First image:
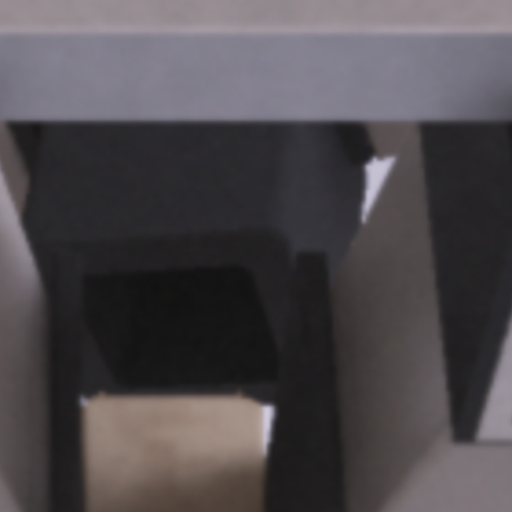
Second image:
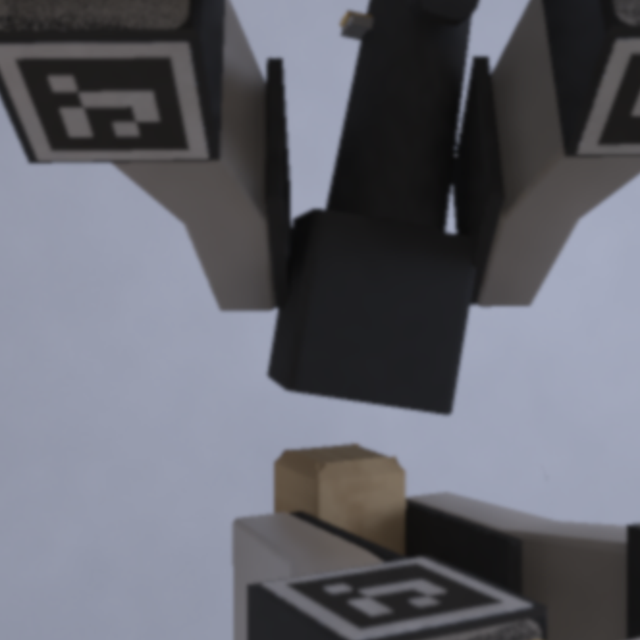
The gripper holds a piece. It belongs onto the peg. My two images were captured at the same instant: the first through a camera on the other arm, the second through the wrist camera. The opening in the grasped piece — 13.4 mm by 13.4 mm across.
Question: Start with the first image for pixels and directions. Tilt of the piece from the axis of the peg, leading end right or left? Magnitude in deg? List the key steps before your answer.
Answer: Leading end at [179, 330]
10 mm back along its center line: [199, 220]
If it were straight, that would be at [176, 219]
The difference has a component of 23.1 px right
At about 13.58 px/mm, that's 23.1 / 13.58 = 1.7 mm
Its rear end leans asin(1.7 / 10) = 10° that way, so its leading end points left
Final answer: 10° left
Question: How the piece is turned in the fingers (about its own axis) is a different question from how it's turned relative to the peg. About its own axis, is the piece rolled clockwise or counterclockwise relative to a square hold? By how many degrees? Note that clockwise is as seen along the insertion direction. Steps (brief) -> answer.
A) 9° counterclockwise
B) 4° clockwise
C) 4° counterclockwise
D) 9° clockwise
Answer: Across its leading end, its midline runs from [50, 337] to [314, 322]
Square in the fingers, that would run from [58, 350] to [308, 308]
So it's rolled about 9° counterclockwise
Final answer: A
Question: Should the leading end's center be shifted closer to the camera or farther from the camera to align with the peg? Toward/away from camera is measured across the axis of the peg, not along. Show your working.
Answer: The first image: leading end at [179, 330], peg at [167, 433]
The second image: leading end at [354, 395], peg at [339, 453]
Let g be the gap along the axis, d the offset away from the first image's camera, and s the offset to the right in the first image
s ≈ 1.0 mm
In the first image it looks 7.3 mm out along the axis: 0.83 g - 0.56 d = 7.3
In the second image it looks 6.9 mm out along the axis: 0.98 g + 0.18 d + 0.08 s = 6.9
Solving: g = 7.4 mm, d = -2.1 mm
Final answer: farther
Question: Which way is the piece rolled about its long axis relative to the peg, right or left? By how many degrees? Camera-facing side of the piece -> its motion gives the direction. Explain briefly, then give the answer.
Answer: Across its leading end, its midline runs from [50, 337] to [314, 322]
Matched to the peg, that would run from [43, 311] to [316, 349]
So it's rolled about 18° left
Final answer: 18° left
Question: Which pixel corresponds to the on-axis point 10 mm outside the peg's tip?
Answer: [165, 318]
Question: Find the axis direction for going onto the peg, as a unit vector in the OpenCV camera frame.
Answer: [0.00, 0.90, -0.43]
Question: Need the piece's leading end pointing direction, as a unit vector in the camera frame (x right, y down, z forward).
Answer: [-0.17, 0.89, -0.42]
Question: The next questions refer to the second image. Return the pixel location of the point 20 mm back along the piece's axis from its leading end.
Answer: [381, 232]
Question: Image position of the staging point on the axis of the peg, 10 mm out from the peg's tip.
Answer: [339, 372]
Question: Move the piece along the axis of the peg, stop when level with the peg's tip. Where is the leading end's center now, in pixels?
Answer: [353, 455]
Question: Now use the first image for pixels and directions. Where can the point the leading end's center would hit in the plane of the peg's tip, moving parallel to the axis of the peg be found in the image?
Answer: [181, 416]
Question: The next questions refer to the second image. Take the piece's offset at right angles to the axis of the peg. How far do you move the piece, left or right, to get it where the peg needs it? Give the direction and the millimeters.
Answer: 1.8 mm left
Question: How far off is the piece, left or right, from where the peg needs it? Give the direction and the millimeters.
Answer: 1.8 mm right
